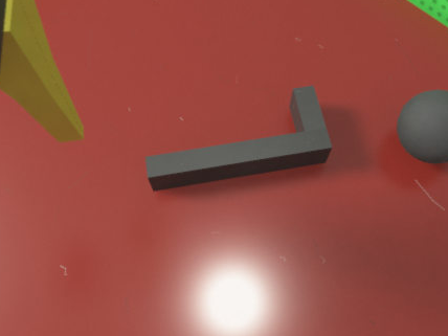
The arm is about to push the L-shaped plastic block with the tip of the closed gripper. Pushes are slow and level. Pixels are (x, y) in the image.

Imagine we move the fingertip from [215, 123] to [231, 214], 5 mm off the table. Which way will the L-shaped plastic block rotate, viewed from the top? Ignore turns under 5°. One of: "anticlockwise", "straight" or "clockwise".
anticlockwise
